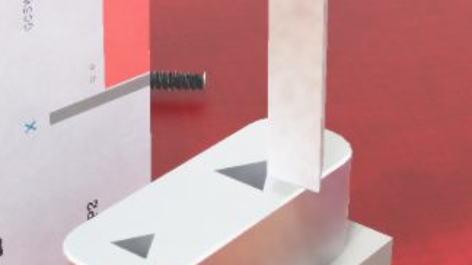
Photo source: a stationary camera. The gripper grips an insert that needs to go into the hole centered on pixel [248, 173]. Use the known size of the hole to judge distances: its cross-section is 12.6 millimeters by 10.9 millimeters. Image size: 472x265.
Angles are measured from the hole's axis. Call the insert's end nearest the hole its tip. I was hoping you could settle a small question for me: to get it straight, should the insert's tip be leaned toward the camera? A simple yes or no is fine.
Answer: No
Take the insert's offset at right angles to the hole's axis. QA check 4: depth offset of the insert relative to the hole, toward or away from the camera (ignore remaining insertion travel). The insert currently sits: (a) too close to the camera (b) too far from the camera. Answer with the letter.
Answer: a
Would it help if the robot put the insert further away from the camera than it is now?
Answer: Yes
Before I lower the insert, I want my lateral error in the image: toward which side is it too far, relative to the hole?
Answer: The right.
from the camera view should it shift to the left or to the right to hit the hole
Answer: to the left
